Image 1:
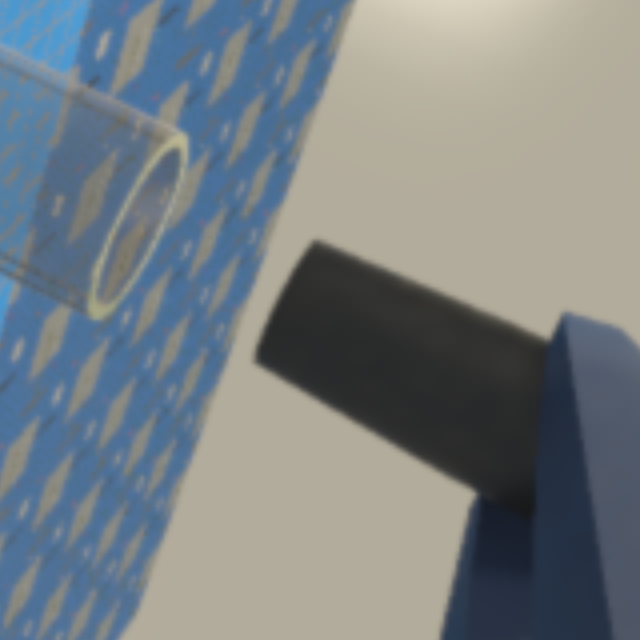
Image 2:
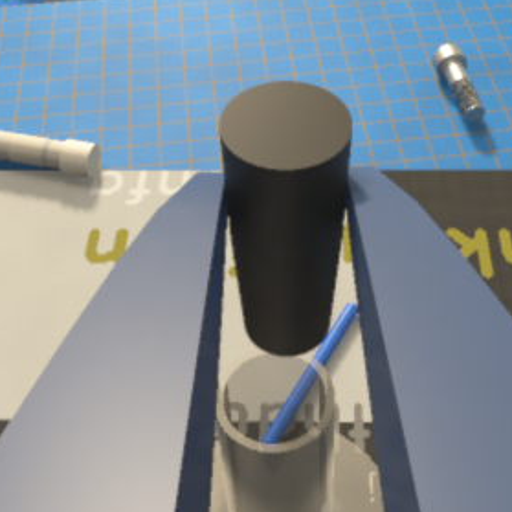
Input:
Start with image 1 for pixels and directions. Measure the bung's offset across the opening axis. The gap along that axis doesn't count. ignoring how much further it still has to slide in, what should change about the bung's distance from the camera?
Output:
make it closer
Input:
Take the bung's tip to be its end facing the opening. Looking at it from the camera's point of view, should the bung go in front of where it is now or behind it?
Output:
front
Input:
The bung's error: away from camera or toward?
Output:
Away from the camera.
